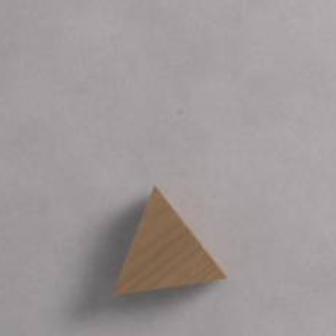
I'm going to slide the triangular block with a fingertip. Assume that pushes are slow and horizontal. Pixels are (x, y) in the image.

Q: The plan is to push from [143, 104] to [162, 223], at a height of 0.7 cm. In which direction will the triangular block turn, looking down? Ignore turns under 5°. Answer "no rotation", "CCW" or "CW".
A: no rotation
